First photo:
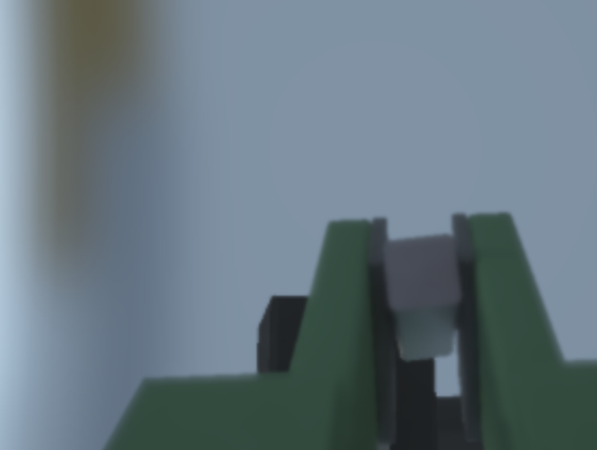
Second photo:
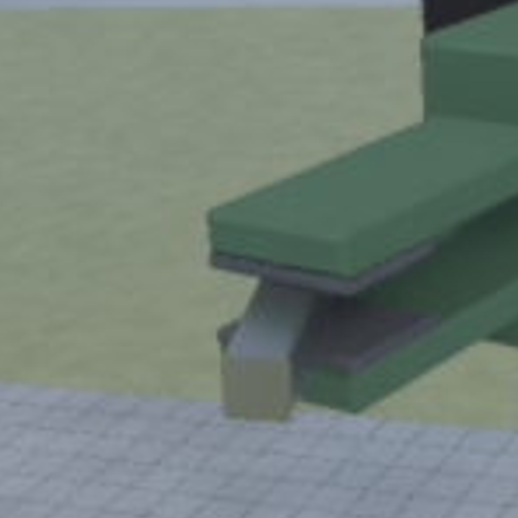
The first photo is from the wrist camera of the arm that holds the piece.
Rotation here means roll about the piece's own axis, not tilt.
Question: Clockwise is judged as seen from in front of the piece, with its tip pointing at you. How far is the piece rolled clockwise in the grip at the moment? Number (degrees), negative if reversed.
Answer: 4
